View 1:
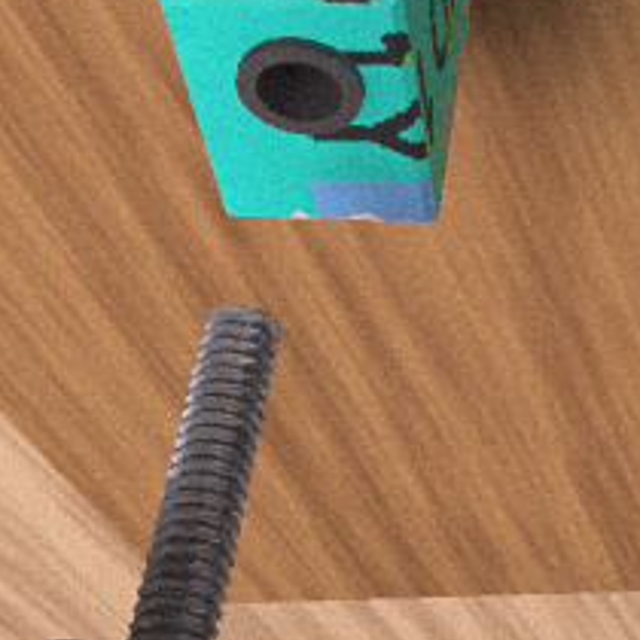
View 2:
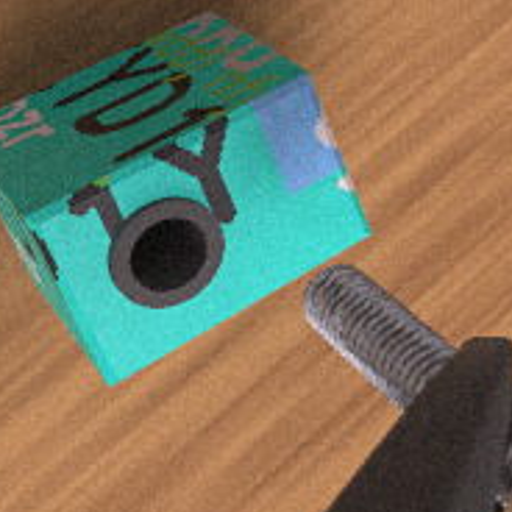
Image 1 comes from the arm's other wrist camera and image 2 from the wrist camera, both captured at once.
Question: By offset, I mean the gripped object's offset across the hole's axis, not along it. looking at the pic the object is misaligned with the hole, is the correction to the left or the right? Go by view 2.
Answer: to the left
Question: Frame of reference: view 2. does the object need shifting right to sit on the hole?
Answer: no
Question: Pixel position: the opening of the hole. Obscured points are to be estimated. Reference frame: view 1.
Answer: (299, 92)
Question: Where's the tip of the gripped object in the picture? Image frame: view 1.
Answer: (244, 324)
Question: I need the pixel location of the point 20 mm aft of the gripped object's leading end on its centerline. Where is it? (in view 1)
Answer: (203, 505)
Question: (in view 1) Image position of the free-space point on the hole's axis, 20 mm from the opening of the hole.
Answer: (263, 247)
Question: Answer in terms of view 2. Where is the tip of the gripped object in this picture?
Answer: (334, 295)
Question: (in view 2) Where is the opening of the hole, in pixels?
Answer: (169, 254)
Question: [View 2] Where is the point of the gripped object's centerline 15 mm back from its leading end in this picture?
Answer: (392, 346)
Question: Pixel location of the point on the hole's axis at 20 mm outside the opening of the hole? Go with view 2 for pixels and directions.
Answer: (228, 317)
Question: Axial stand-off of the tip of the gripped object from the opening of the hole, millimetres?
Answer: 21.6 mm
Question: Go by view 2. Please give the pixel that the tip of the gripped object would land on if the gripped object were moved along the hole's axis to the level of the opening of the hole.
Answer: (262, 232)
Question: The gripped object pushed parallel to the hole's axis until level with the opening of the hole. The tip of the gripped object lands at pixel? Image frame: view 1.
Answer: (283, 159)
